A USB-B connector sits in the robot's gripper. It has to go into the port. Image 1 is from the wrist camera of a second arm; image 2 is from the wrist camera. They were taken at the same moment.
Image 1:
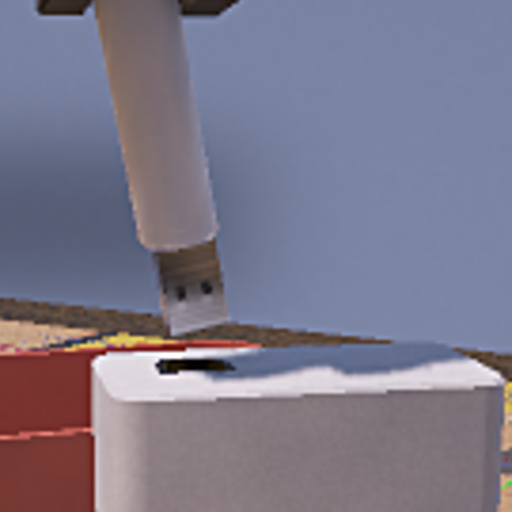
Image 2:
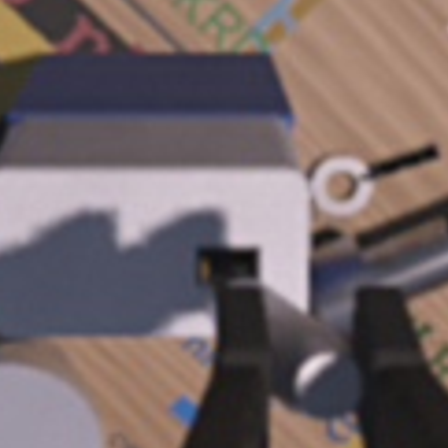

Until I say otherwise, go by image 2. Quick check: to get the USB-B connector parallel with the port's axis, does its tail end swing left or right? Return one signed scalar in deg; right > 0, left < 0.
-12

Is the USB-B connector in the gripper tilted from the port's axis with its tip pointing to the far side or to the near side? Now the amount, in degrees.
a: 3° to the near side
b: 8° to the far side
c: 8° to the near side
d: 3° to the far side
b

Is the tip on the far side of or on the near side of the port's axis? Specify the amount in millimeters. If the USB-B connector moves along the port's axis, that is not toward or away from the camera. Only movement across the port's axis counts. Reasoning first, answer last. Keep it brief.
Image 2: tip at (225, 297), port at (228, 274)
Image 1: tip at (195, 322), port at (193, 365)
Let g be the gap along the axis, d the offset away from image 2's camera, and s the offset to the right in image 2
s ≈ -0.8 mm
In image 2 it looks 3.5 mm out along the axis: 0.35 g + 0.94 d + 0.01 s = 3.5
In image 1 it looks 5.8 mm out along the axis: 0.98 g + 0.19 d - 0.05 s = 5.8
Solving: g = 5.6 mm, d = 1.7 mm
=> Far side, 1.7 mm
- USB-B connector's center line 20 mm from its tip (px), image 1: (168, 177)
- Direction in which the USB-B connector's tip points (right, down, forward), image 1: [0.15, 0.88, 0.45]
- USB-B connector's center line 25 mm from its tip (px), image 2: (267, 333)
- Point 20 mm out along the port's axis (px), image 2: (232, 322)
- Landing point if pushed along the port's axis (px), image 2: (224, 285)
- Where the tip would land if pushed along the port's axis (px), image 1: (195, 362)
